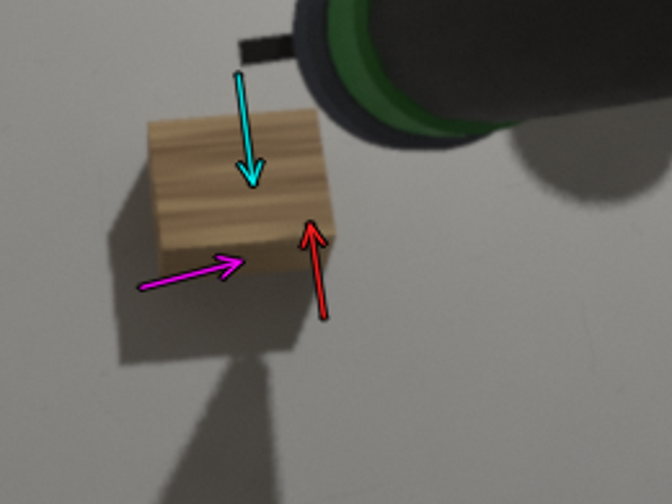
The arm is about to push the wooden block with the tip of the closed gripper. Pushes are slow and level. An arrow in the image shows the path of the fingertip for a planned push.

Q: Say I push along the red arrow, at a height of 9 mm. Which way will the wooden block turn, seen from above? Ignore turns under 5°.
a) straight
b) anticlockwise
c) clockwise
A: b
